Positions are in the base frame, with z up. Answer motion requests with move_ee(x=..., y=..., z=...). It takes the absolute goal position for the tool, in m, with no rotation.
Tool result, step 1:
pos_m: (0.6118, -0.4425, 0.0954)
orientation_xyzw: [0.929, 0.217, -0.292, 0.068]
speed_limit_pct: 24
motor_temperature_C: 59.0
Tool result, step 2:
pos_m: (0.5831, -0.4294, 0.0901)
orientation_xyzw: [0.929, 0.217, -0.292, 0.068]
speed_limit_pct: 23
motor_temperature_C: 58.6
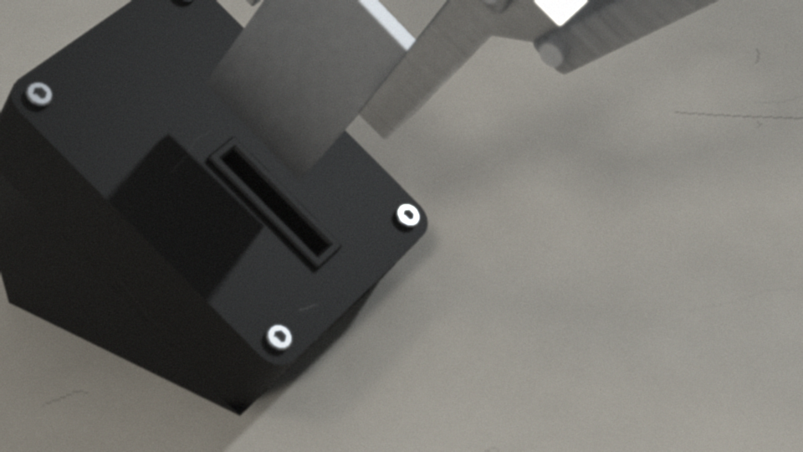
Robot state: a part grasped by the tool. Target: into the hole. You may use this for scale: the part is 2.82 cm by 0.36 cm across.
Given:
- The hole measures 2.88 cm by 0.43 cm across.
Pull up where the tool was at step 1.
(0.6118, -0.4425, 0.0954)
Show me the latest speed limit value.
23%
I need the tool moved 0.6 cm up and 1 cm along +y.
move_ee(x=0.5831, y=-0.4194, z=0.0961)
